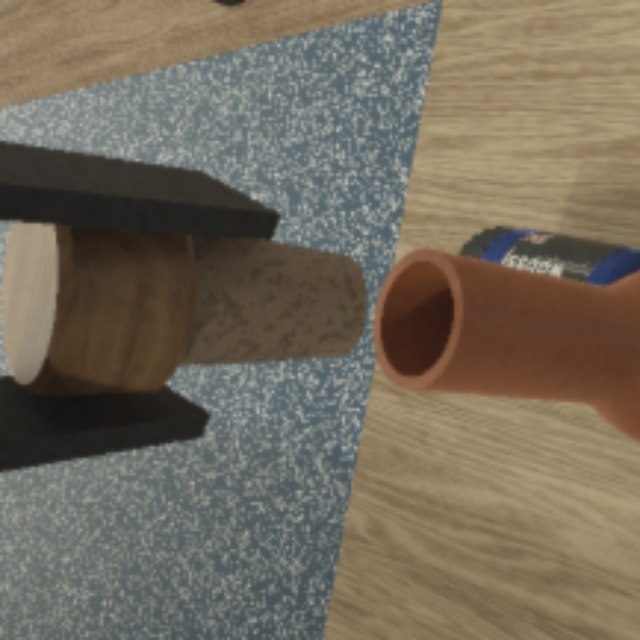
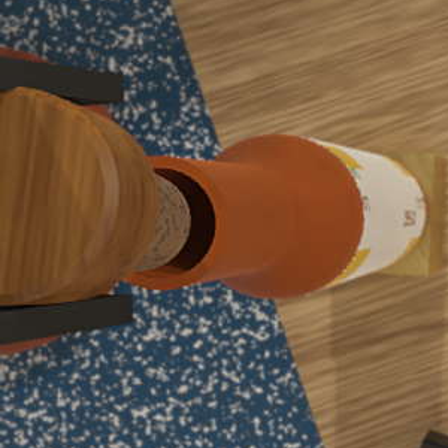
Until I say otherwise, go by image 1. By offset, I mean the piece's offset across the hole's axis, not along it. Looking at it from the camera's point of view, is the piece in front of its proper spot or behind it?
behind

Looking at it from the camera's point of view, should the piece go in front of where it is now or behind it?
front

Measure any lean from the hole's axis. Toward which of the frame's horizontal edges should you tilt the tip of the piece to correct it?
Toward the bottom edge

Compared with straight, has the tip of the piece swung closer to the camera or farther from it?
closer

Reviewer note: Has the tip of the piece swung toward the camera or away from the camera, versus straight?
The tip has swung 4° toward the camera.
